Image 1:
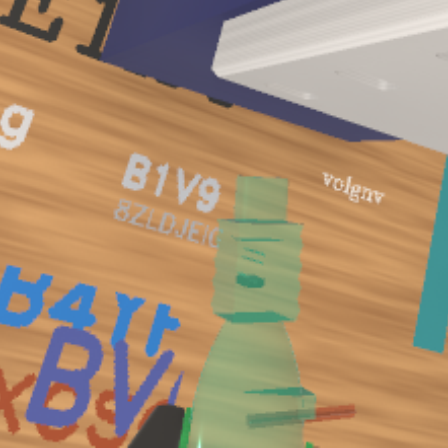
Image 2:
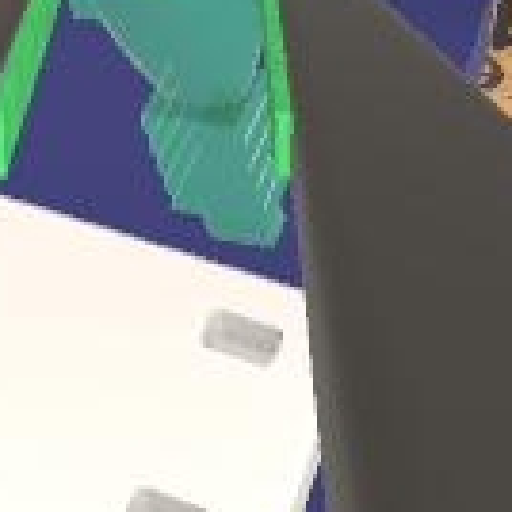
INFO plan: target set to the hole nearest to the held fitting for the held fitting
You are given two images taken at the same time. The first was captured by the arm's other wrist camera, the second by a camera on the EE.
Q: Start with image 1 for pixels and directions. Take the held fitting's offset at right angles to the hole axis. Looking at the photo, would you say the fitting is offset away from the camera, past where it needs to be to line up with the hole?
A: Yes
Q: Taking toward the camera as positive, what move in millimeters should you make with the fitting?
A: 5.2 mm
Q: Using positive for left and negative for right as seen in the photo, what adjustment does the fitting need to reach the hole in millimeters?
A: -1.7 mm
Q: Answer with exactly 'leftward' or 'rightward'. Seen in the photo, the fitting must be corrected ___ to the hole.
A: rightward
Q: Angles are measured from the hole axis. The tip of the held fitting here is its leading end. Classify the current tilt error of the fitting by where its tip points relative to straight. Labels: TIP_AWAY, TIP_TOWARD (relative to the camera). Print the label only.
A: TIP_TOWARD
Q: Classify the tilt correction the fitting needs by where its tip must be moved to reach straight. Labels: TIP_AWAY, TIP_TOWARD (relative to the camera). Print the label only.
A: TIP_AWAY
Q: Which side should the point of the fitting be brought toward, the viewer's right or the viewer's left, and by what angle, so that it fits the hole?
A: The viewer's right, 10°
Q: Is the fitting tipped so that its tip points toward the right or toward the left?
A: Its tip points toward the left.
